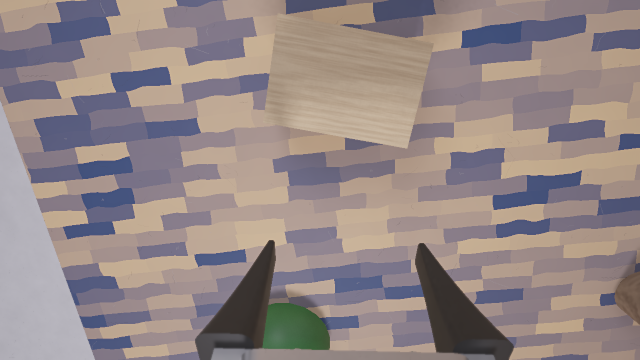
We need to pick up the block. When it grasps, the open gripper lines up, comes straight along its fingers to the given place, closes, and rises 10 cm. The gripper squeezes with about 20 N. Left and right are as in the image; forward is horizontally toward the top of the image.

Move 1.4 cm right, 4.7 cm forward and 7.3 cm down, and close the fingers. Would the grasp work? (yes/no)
no

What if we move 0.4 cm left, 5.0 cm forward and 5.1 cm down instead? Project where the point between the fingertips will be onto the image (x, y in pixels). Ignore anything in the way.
[335, 119]

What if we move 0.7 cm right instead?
[361, 251]

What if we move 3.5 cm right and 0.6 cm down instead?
[421, 245]

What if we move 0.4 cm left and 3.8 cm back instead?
[334, 322]

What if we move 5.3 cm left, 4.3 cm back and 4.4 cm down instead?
[250, 280]

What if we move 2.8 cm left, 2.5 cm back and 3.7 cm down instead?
[290, 259]

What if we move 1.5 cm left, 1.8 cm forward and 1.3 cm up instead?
[310, 227]

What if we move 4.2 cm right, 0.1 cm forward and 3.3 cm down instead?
[424, 218]
